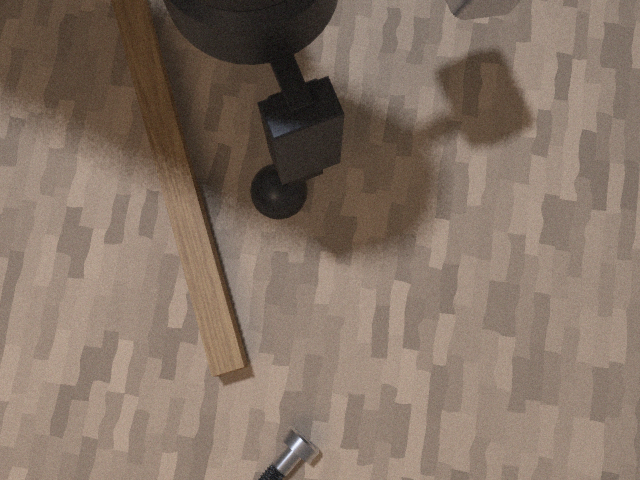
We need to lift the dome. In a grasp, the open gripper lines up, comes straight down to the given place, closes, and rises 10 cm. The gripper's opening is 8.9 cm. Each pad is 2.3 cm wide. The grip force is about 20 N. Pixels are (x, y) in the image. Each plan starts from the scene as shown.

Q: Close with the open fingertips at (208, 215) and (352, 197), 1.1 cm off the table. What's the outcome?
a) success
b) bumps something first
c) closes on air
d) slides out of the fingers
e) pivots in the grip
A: b

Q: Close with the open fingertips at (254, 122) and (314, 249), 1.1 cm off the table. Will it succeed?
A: No
